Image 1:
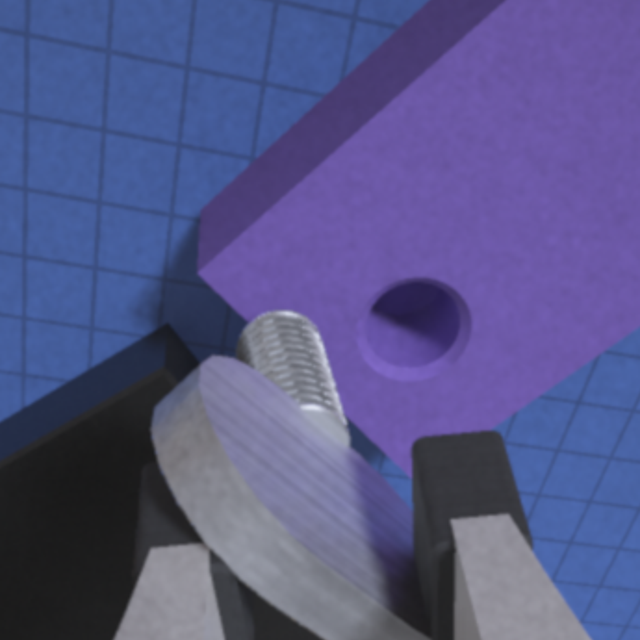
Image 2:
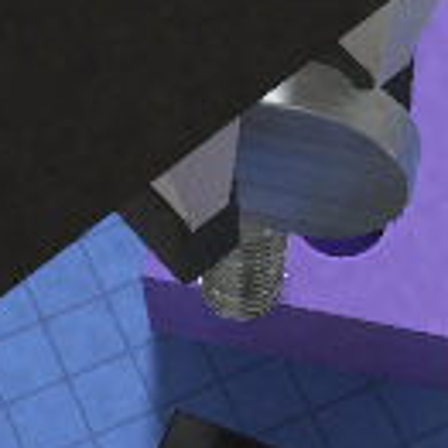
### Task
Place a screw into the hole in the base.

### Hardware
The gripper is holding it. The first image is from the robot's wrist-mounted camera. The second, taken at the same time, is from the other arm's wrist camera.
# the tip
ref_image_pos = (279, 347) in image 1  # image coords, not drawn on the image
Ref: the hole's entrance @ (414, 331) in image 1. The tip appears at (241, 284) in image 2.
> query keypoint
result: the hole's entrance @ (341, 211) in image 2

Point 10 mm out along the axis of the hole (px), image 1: (425, 379)
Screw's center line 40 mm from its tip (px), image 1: (336, 585)
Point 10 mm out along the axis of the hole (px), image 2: (340, 171)
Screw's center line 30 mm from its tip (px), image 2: (248, 148)
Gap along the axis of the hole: 0.1 cm
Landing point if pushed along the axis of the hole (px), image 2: (241, 289)
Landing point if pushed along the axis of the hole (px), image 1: (279, 342)
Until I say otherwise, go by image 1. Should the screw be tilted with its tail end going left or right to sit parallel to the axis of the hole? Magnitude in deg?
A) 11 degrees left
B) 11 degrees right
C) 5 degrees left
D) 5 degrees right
C
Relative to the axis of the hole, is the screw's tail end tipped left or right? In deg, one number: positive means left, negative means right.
-5
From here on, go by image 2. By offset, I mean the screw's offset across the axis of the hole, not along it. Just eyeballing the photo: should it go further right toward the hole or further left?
It should go further right.
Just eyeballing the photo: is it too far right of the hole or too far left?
It's too far left.
